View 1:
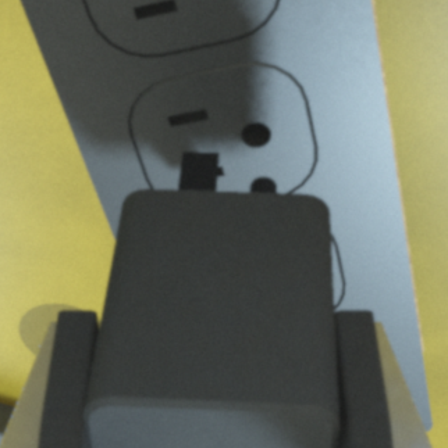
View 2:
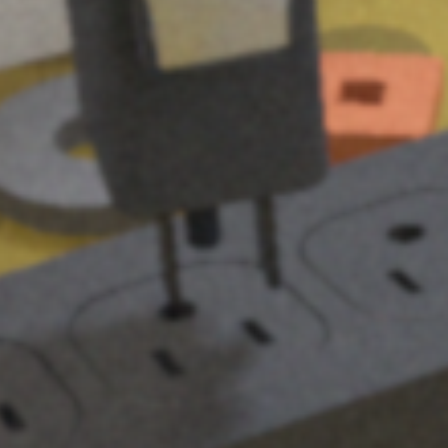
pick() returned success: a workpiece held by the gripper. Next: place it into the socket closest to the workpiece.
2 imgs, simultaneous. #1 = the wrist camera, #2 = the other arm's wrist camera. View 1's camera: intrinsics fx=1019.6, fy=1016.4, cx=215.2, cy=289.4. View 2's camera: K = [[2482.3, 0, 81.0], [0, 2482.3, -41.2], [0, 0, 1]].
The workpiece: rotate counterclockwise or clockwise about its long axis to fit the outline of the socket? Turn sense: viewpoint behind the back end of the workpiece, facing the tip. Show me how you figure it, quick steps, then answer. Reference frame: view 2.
Across its tip, its midline runs from [159, 275] to [267, 256]
Matched to the socket, that would run from [163, 282] to [263, 250]
So it's rolled about 13° clockwise
Final answer: counterclockwise
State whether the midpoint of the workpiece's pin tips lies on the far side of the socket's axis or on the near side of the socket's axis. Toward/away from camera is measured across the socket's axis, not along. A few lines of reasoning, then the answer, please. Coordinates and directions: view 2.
View 2: tip at [213, 266], socket at [195, 330]
View 1: tip at [230, 184], socket at [224, 141]
Let g be the gap along the axis, d the offset away from view 2's camera, and s the offset to the right in view 2
s ≈ 3.4 mm
In view 2 it looks 7.7 mm out along the axis: 0.86 g + 0.51 d = 7.7
In view 1 it looks 1.0 mm across the axis (right is positive): 0.99 d - 0.14 s = 1.0
Solving: g = 8.1 mm, d = 1.5 mm
Final answer: far side
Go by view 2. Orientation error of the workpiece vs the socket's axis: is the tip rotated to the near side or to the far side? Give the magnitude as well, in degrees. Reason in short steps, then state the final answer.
Tip at [213, 266]
20 mm back along its center line: [199, 130]
If it were straight, that would be at [193, 127]
The difference has a component of 3.4 px to the near side
At about 3.54 px/mm, that's 3.4 / 3.54 = 1.0 mm
Its back end leans asin(1.0 / 20) = 3° that way, so its tip points to the far side
Final answer: far side, 3 degrees
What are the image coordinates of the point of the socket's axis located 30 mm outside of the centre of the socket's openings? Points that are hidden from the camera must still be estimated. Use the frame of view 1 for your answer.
[225, 248]
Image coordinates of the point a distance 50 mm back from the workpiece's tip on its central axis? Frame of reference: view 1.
[215, 402]
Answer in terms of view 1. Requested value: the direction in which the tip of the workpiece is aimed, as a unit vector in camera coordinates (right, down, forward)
[0.05, -0.70, 0.72]
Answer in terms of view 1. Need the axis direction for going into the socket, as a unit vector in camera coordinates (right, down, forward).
[0.00, -0.68, 0.74]
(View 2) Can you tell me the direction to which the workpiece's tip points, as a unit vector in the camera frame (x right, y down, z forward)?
[0.11, 0.90, 0.42]
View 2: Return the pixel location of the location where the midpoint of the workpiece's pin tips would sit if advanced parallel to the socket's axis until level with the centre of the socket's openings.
[221, 320]
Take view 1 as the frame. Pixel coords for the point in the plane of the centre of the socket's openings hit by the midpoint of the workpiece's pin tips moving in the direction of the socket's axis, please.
[229, 157]
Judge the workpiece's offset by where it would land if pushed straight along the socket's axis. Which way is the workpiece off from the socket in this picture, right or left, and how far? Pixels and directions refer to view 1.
Right, 1.0 mm
